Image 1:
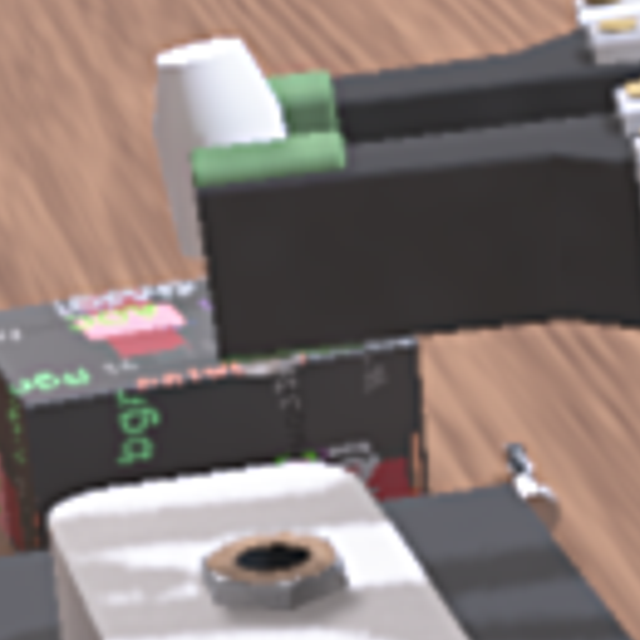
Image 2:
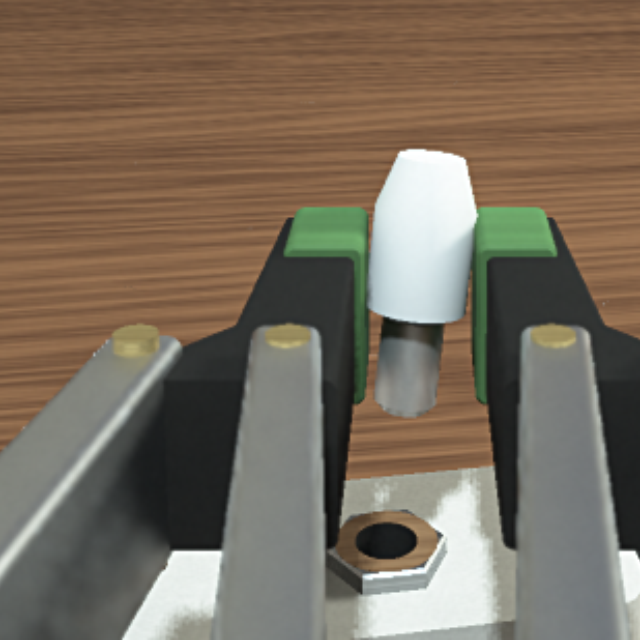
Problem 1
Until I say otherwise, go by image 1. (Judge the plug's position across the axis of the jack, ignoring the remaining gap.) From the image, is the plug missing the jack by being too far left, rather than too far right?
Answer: No

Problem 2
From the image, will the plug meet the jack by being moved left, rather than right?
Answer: Yes

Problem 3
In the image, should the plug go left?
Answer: Yes

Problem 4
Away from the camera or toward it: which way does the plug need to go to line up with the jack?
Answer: toward

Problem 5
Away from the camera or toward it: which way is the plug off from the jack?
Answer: away

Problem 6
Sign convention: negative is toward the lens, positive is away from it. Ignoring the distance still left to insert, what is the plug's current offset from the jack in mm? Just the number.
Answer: 2.5

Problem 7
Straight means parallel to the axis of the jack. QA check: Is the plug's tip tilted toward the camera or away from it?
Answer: The tip is tilted 6.3° toward the camera.

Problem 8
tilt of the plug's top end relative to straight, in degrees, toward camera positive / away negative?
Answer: -6.3°

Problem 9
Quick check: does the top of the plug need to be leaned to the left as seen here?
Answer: No.

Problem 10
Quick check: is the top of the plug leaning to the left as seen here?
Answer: Yes.
